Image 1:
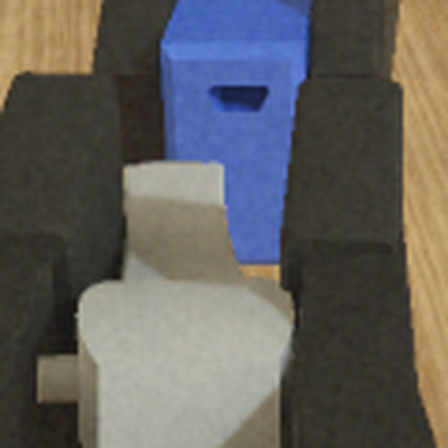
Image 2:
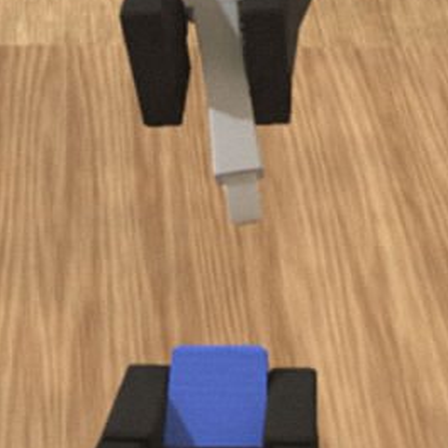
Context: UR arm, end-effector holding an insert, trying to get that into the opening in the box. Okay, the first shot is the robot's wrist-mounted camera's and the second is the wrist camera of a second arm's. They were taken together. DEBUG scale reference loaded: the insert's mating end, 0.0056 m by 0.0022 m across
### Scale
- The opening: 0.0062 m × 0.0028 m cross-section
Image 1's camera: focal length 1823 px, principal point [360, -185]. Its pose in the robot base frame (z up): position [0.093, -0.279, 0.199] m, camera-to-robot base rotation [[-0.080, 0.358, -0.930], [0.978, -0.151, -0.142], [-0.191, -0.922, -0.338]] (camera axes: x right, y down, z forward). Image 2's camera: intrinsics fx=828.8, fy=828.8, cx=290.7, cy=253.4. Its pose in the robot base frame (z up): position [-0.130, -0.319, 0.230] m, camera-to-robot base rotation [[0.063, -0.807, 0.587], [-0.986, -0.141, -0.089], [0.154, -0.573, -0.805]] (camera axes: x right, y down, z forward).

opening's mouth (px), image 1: [238, 99]
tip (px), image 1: [171, 170]
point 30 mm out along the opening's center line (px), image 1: [203, 233]
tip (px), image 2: [246, 223]
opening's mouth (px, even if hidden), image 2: [219, 355]
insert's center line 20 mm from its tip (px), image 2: [231, 117]
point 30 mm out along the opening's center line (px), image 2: [228, 194]
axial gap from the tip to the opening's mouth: 23 mm
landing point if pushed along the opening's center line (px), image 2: [241, 349]
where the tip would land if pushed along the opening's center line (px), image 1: [202, 76]
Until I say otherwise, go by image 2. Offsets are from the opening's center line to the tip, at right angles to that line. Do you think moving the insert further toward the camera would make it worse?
Yes
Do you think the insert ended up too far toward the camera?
Yes
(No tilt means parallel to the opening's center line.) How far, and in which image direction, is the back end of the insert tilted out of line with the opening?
10° to the left
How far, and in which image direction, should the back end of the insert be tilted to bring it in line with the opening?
10° to the right
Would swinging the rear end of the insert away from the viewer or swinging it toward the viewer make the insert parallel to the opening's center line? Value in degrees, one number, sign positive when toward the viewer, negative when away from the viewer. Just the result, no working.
-10
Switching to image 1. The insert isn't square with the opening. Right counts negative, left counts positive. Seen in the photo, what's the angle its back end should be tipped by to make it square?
6°
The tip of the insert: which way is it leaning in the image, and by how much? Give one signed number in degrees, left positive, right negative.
6°
